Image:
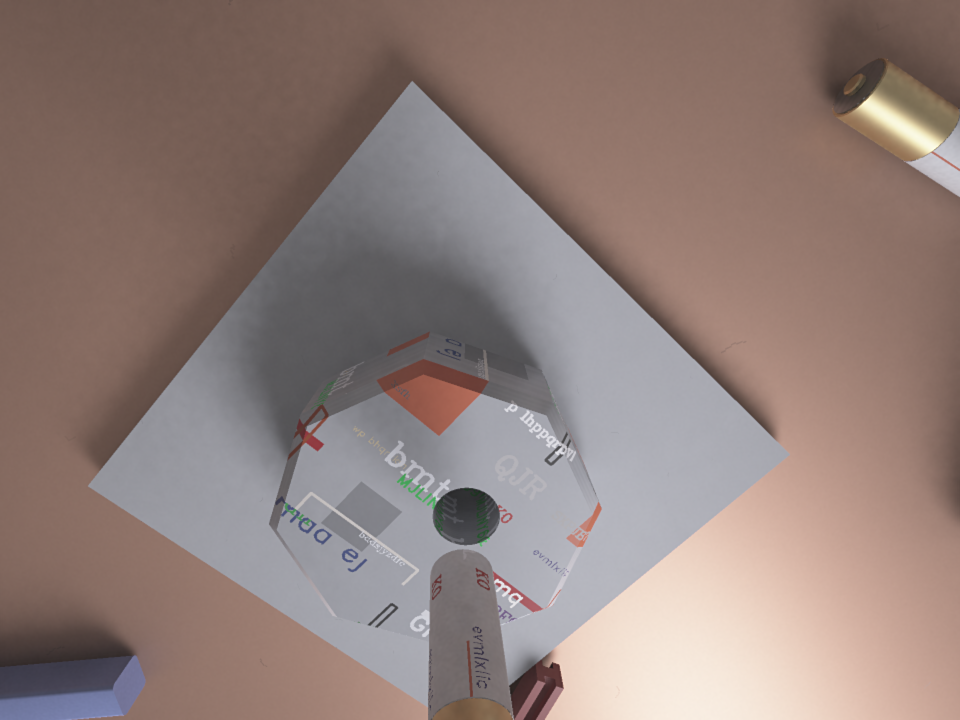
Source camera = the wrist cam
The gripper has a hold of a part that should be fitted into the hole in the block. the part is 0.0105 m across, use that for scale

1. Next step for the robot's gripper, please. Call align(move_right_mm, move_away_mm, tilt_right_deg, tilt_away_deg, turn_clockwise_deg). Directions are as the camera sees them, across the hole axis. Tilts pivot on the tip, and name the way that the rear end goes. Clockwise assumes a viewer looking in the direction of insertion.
align(0.7, -3.5, -3, 0, 0)
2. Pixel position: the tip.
(461, 574)
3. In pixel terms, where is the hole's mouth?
(466, 517)
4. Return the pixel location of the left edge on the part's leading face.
(431, 575)
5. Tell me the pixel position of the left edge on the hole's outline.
(432, 516)
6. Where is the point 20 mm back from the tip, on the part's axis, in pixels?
(468, 676)
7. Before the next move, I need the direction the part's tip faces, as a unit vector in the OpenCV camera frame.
[-0.07, -0.32, 0.94]
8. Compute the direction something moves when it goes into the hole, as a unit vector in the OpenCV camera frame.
[-0.02, -0.32, 0.95]
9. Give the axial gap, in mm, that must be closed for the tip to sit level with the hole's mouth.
11.1 mm
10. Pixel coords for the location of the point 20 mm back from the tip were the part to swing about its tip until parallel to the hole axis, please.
(459, 677)
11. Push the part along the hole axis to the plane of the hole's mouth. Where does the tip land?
(462, 532)
